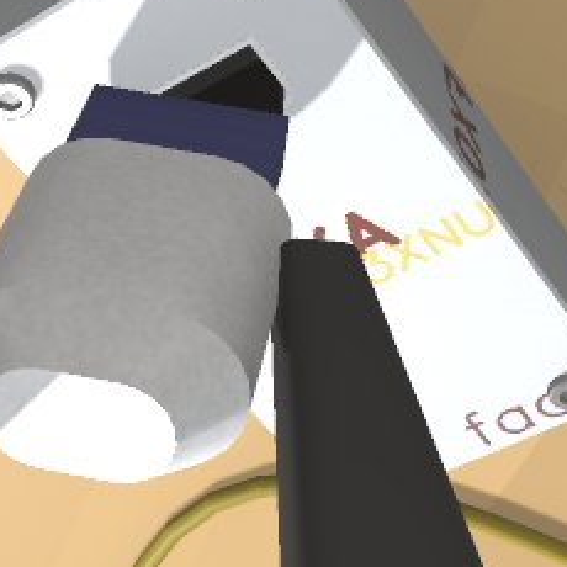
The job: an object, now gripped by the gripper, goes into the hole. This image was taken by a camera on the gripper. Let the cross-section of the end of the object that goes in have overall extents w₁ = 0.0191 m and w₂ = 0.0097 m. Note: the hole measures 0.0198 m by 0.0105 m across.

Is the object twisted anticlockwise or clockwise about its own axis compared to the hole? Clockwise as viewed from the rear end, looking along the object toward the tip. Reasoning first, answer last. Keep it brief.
Across its tip, its midline runs from (93, 126) to (284, 158)
Matched to the hole, that would run from (110, 181) to (270, 101)
So it's rolled about 38° clockwise
So: clockwise
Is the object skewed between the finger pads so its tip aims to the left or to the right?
right
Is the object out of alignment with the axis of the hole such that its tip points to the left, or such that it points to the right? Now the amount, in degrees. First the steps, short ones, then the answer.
Tip at (188, 142)
30 mm back along its center line: (120, 316)
If it were straight, that would be at (180, 361)
The difference has a component of 61.6 px to the left
At about 11.96 px/mm, that's 61.6 / 11.96 = 5.2 mm
Its rear end leans asin(5.2 / 30) = 10° that way, so its tip points to the right
So: right, 10°
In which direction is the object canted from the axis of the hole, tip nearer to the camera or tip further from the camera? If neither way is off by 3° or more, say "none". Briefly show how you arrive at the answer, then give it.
If it were straight, the object would be seen about 38° from end-on
It's seen about 31° from end-on
Its rear end leans 38 - 31 = 7° nearer to the camera, so its tip points further from the camera
So: further
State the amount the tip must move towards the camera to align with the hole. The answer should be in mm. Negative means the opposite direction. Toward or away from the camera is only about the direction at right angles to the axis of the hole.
-0.8
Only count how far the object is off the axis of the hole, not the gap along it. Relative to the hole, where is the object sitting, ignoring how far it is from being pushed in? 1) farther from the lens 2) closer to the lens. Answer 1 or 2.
2
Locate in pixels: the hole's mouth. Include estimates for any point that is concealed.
(195, 125)
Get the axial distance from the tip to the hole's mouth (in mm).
3.8 mm
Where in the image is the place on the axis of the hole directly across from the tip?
(194, 149)
